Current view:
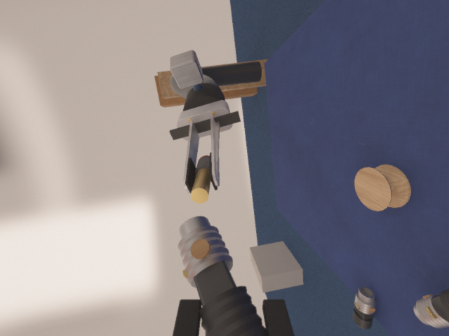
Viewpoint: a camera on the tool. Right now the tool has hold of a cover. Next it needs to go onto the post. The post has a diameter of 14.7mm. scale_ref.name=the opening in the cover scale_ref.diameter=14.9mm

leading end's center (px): (194, 226)
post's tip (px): (199, 195)
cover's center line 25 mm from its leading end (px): (207, 261)
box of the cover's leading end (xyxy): [178, 215, 208, 236]
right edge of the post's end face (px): (208, 197)
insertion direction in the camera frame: [0.00, -0.38, 0.92]
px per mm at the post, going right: 1.2
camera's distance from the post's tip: 16.5 cm
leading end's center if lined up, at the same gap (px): (193, 223)
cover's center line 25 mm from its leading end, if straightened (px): (187, 256)
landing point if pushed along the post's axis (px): (200, 198)

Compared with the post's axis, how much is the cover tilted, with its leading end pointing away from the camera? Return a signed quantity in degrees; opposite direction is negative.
-11.9

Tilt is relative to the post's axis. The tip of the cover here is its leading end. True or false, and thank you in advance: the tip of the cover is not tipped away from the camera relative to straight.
True

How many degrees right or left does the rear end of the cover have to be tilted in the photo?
28.2° left.

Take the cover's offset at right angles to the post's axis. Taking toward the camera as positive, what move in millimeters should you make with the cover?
3 mm

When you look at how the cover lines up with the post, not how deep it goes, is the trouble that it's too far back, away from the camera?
Yes
